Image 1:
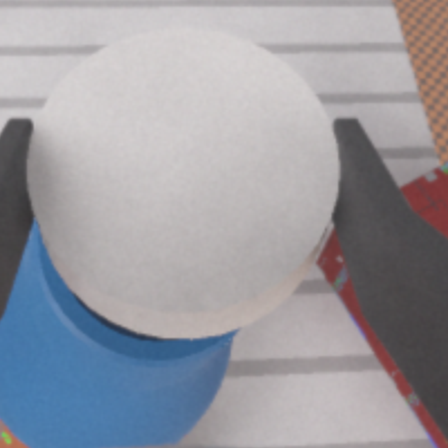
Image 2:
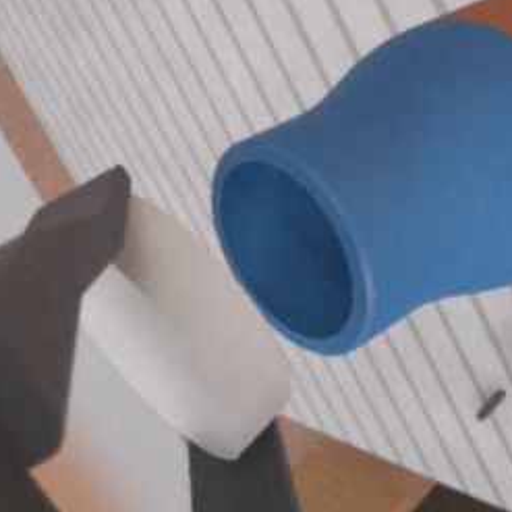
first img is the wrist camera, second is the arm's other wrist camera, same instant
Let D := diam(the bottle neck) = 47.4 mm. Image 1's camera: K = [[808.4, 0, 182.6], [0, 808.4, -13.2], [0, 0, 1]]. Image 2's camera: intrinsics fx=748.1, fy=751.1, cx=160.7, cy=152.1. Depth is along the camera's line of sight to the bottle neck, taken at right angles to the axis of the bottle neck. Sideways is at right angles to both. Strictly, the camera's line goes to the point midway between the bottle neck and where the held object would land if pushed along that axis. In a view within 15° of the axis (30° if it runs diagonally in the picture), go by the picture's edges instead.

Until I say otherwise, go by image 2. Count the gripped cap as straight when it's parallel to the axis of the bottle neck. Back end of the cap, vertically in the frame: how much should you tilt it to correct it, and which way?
13°, up
